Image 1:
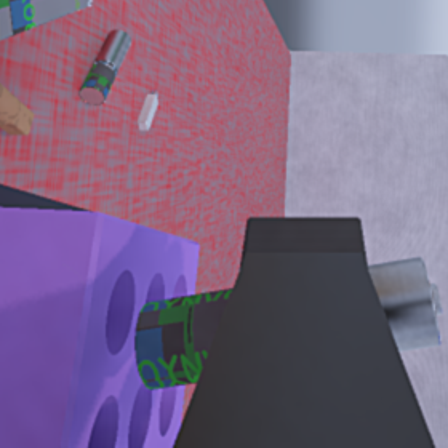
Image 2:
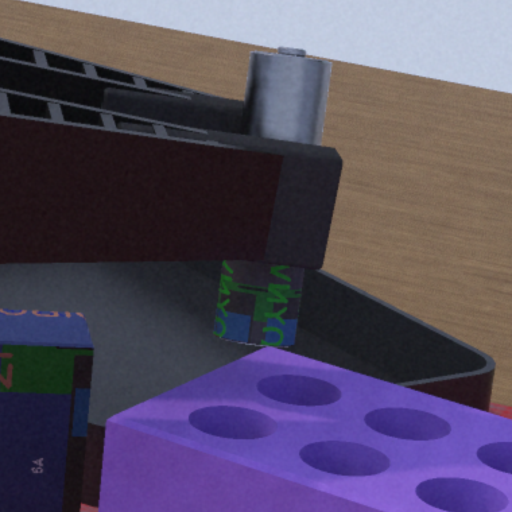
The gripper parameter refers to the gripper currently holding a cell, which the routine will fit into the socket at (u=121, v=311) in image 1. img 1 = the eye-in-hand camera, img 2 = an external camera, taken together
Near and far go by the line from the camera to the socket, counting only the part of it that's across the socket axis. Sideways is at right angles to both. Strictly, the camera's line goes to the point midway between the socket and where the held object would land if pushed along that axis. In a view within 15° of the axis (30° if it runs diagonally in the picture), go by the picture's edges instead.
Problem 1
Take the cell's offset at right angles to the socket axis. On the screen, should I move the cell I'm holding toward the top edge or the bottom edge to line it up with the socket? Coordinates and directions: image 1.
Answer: top
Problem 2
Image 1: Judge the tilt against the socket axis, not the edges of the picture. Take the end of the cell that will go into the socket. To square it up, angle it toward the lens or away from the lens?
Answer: Toward the lens
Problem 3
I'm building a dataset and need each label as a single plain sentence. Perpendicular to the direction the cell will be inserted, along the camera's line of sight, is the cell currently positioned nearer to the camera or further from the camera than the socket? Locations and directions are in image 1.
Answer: It is positioned nearer to the camera.
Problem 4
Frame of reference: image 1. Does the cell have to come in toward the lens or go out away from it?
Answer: out
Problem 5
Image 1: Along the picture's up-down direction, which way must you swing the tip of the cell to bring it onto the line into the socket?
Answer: Upward
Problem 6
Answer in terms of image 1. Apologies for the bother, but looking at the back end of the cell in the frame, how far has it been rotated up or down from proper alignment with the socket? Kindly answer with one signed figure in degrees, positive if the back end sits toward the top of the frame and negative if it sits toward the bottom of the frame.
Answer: +11°
